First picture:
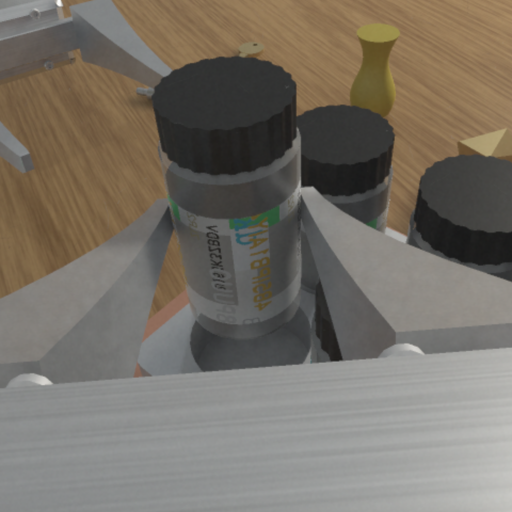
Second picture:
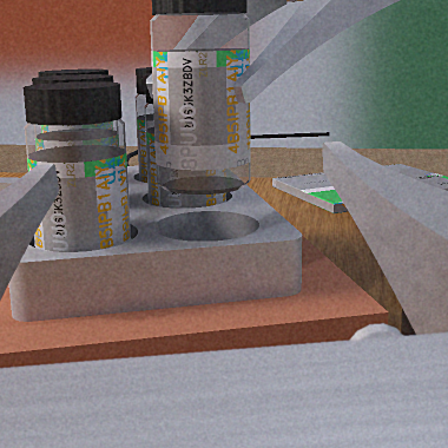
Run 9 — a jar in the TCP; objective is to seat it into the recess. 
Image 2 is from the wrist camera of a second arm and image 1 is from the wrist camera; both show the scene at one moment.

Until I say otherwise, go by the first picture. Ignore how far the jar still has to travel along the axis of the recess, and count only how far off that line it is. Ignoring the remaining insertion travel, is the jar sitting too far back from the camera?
Yes.

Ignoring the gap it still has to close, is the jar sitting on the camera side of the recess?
No

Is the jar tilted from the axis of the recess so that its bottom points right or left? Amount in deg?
0 deg
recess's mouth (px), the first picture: [250, 335]
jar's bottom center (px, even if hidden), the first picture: [245, 298]
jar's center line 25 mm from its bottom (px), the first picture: [239, 242]
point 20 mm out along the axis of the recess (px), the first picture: [246, 296]
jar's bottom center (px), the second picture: [203, 184]
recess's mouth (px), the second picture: [206, 225]
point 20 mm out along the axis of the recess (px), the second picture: [205, 174]
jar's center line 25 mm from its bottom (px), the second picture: [202, 119]
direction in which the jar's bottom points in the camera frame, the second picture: [0.02, 0.97, 0.25]
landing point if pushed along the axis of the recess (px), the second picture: [204, 226]
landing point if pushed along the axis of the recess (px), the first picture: [248, 330]

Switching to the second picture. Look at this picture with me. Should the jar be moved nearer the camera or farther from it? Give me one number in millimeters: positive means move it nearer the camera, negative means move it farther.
-2 mm

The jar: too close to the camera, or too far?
Too close
